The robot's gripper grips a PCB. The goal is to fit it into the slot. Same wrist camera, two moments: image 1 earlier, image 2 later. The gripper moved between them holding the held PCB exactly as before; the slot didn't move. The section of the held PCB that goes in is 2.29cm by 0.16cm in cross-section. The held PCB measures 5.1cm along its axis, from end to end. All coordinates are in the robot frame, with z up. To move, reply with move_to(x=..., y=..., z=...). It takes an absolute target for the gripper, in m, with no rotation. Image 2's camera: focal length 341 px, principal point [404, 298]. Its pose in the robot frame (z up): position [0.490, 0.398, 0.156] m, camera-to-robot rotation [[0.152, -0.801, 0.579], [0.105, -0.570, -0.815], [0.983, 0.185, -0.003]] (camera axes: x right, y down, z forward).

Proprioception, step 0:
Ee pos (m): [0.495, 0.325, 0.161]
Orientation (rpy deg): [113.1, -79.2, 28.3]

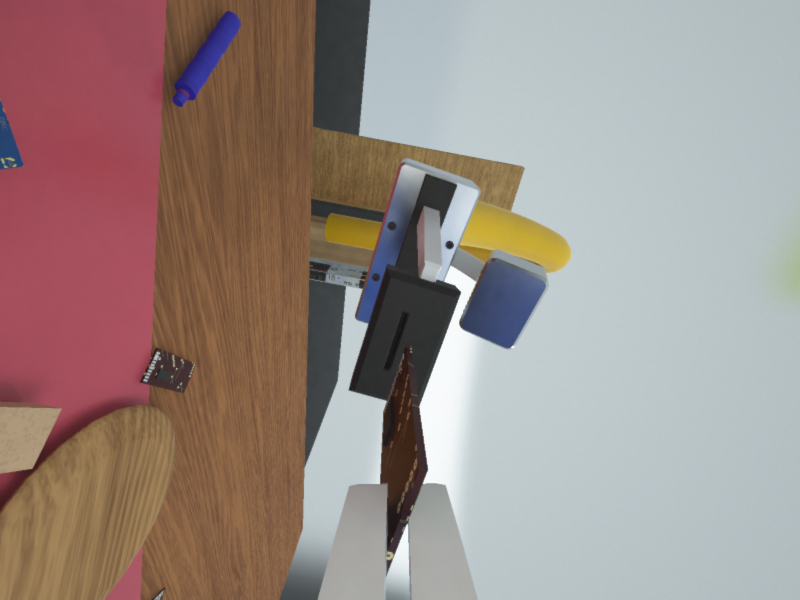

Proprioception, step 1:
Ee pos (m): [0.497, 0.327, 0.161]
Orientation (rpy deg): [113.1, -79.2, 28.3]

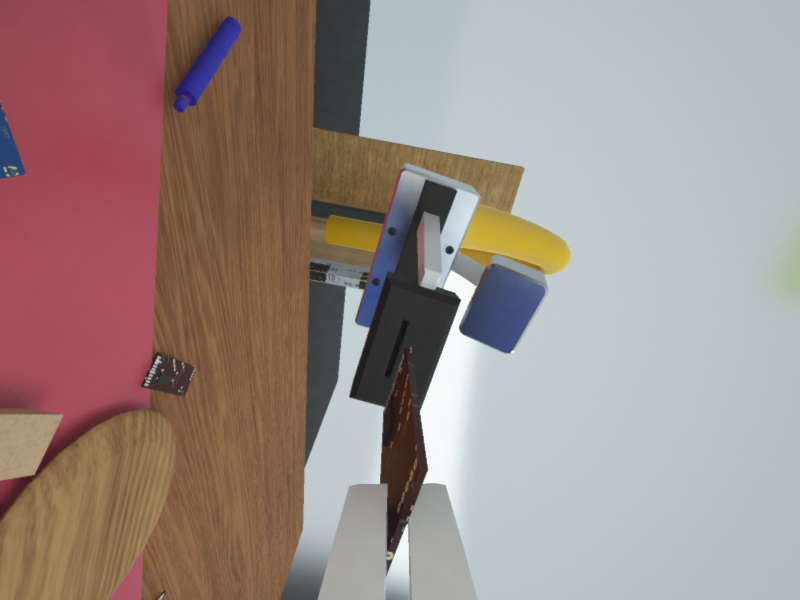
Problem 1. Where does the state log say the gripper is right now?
[0.497, 0.327, 0.161]
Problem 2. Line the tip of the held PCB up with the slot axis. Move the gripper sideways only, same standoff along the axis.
move_to(x=0.497, y=0.327, z=0.161)
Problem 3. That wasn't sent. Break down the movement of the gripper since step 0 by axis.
[0.002, 0.002, 0.000]
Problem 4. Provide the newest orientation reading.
[113.1, -79.2, 28.3]
